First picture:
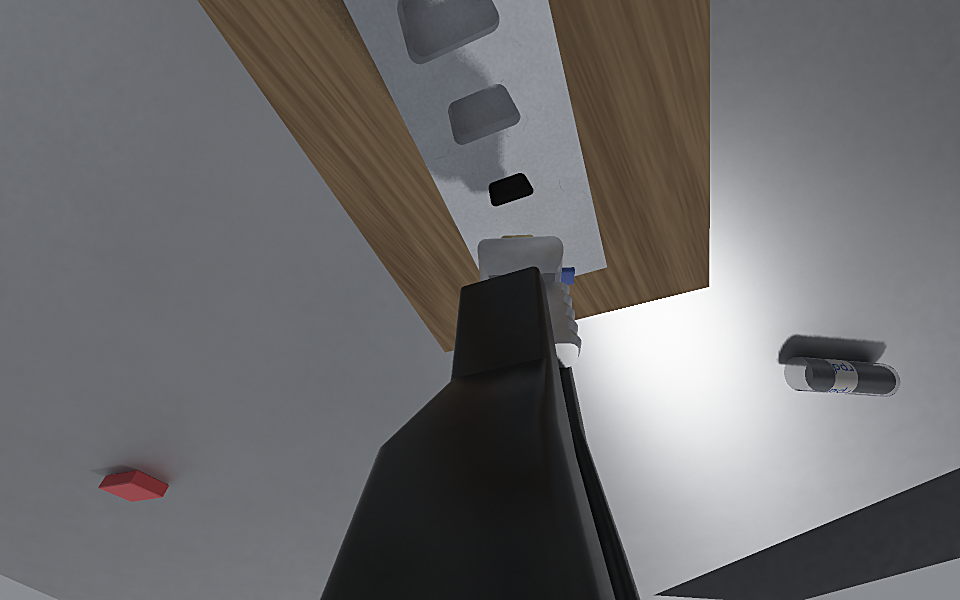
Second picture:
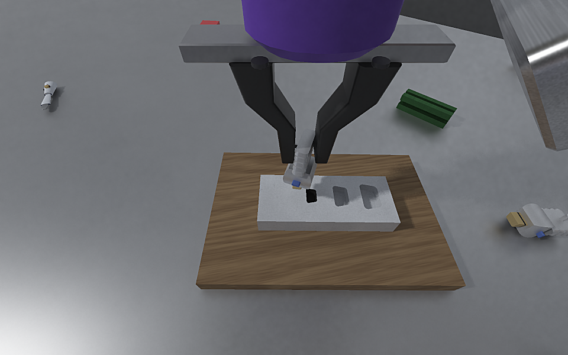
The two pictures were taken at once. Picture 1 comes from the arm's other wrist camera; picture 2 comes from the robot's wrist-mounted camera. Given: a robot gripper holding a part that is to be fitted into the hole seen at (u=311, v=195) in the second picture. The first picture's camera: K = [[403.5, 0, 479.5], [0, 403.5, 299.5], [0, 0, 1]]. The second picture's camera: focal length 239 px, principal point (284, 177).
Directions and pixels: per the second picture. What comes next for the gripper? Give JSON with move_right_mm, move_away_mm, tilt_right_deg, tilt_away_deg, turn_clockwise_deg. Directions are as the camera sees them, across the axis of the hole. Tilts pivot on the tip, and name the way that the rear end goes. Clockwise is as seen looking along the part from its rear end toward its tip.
{"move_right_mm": 8.8, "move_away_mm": 0.1, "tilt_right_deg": -2, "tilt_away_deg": 0, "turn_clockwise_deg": -18}

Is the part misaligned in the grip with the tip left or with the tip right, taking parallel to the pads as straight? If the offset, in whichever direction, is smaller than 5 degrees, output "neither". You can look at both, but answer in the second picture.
neither

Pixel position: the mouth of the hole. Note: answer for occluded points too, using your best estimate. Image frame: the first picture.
(509, 189)

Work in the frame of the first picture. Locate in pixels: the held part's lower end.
(517, 244)

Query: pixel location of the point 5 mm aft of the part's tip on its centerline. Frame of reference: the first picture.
(518, 256)

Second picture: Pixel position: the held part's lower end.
(298, 183)

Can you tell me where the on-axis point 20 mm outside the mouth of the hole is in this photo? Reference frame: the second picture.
(315, 175)

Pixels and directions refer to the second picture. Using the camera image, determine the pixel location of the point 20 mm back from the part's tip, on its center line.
(302, 161)

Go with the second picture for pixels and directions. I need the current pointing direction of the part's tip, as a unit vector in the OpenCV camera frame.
[-0.06, 0.61, 0.79]

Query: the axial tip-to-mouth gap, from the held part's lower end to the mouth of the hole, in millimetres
10.1

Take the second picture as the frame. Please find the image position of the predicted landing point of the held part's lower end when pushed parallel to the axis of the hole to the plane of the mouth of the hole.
(297, 193)

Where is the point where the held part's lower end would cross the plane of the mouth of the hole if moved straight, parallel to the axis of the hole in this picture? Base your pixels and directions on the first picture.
(514, 220)

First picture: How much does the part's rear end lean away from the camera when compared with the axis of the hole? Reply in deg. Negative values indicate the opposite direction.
-2
